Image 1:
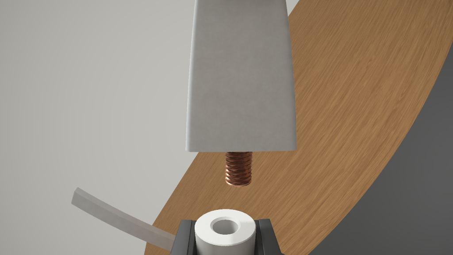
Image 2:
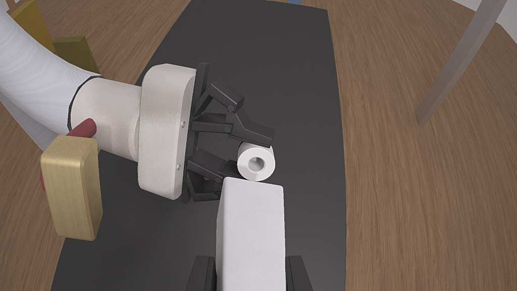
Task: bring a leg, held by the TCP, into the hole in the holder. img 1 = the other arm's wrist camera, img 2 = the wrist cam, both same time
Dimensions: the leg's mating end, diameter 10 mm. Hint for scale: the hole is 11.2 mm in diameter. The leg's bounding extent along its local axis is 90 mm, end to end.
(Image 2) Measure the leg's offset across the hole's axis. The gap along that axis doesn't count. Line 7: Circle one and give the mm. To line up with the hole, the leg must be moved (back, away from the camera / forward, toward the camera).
Forward, toward the camera, 4 mm
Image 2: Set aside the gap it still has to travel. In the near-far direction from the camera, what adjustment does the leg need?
Move it nearer the camera.
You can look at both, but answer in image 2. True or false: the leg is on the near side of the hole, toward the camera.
False
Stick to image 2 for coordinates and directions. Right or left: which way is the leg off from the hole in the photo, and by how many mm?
Left, 5 mm
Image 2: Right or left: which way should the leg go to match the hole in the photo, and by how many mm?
Right, 5 mm
